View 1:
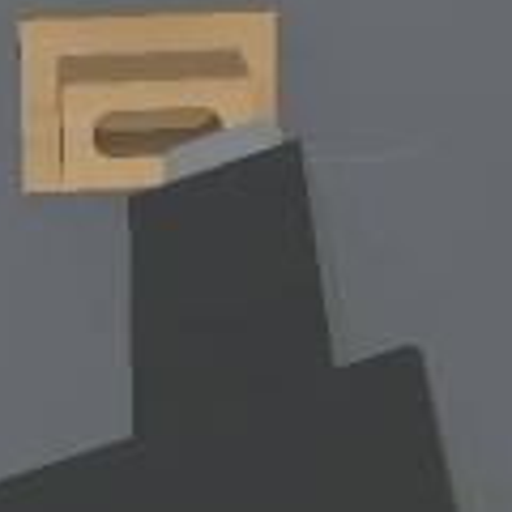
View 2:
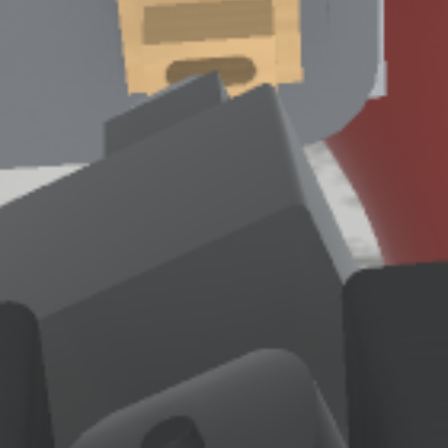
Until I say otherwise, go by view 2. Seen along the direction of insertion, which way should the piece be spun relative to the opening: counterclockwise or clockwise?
It should be spun clockwise.
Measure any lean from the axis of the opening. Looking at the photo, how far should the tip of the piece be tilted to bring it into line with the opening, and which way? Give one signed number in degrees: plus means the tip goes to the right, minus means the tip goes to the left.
2°
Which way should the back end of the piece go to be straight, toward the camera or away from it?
Away from the camera, by 13°.
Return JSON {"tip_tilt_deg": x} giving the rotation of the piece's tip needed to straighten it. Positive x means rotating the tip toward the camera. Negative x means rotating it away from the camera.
{"tip_tilt_deg": 13}
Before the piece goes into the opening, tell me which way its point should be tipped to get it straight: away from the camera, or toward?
Toward
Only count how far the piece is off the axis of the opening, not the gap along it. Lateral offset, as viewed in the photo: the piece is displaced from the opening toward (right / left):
Left
